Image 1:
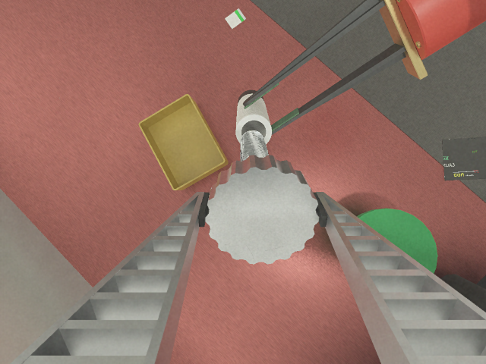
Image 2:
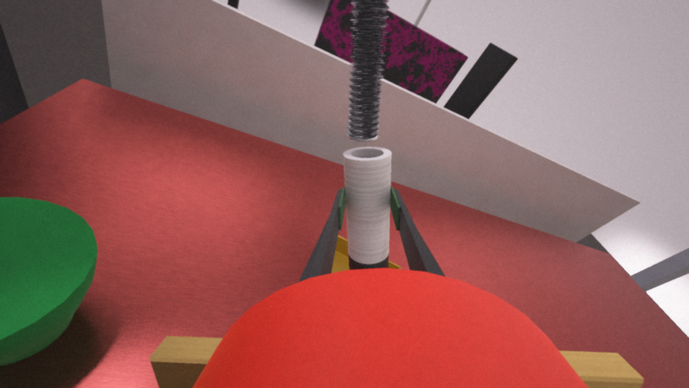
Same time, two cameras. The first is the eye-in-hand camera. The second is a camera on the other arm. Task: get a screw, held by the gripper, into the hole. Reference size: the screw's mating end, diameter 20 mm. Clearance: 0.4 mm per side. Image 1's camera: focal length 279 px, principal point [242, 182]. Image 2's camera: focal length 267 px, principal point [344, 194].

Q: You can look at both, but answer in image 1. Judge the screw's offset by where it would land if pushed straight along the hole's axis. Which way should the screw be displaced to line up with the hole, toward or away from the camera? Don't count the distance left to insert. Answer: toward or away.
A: toward
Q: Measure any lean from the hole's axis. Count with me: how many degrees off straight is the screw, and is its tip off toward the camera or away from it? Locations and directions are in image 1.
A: 6 degrees, away from the camera.
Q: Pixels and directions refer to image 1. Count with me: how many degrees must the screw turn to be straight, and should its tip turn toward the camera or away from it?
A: 6 degrees, toward the camera.
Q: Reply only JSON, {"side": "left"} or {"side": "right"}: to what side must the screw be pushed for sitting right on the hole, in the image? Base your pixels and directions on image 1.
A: {"side": "right"}
